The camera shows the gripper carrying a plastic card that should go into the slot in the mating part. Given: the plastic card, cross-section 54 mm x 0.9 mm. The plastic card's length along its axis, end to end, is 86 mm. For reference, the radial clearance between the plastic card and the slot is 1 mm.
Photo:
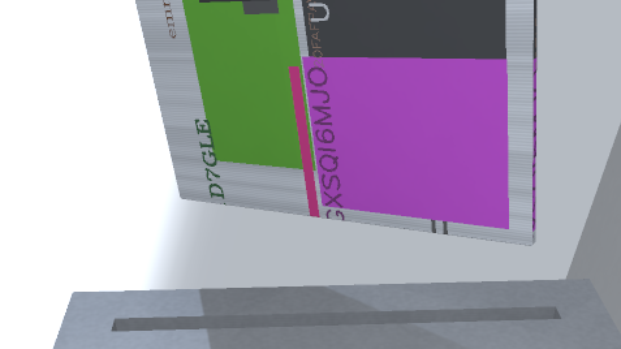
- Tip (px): (335, 218)
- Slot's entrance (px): (338, 318)
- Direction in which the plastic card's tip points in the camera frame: [0.12, 0.84, 0.53]
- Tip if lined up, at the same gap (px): (339, 262)
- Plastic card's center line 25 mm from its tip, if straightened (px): (336, 16)
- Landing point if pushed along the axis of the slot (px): (335, 272)
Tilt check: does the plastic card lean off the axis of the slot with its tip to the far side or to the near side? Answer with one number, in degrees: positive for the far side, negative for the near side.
-6
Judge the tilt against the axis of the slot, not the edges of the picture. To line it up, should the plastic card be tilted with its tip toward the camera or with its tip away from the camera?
Tilt it 6° with its tip away from the camera.
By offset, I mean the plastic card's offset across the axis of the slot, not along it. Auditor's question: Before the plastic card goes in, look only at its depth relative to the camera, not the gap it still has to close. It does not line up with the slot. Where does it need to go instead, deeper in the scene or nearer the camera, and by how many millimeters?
Nearer the camera, 11.0 mm
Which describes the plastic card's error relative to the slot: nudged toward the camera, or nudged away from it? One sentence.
It's nudged away from the camera.
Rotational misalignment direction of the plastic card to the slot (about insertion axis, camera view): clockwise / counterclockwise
clockwise
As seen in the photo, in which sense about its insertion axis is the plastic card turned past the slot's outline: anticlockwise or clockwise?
clockwise
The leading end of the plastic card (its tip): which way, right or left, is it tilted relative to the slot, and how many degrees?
Right, 7°
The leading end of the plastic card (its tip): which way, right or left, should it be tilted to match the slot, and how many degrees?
Left, 7°
